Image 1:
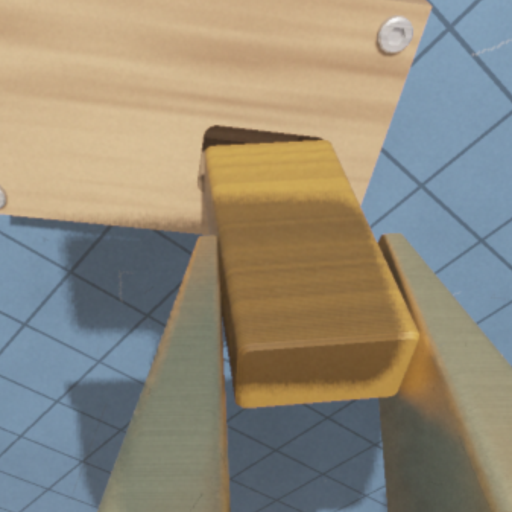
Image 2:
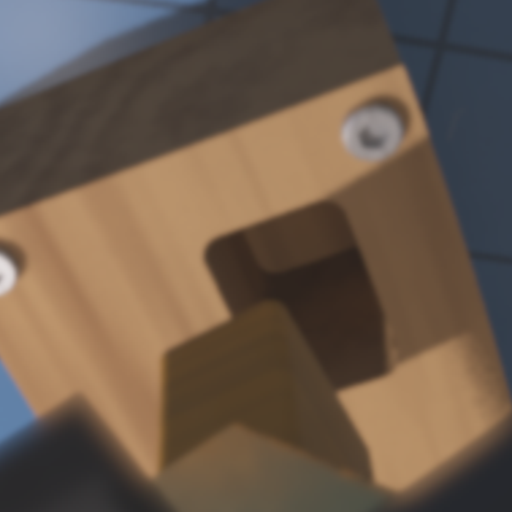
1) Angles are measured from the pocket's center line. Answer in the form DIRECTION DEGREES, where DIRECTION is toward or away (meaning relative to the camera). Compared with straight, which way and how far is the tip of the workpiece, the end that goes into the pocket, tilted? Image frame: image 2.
away 6
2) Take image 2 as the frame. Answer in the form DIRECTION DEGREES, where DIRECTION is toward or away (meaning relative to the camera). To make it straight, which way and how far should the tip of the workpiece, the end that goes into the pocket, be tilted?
toward 6
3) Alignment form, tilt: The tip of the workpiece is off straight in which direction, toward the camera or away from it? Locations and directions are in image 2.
The tip is off straight by 6° away from the camera.
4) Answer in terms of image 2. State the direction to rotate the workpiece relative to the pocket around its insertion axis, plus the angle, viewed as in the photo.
clockwise, 8°
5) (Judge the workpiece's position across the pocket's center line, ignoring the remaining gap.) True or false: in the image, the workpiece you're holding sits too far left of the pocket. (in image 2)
True
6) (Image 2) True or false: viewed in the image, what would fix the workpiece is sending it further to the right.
True
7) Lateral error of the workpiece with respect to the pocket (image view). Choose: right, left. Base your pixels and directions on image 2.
Left
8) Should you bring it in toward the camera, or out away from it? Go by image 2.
In toward the camera
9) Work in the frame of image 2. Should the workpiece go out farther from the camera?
No
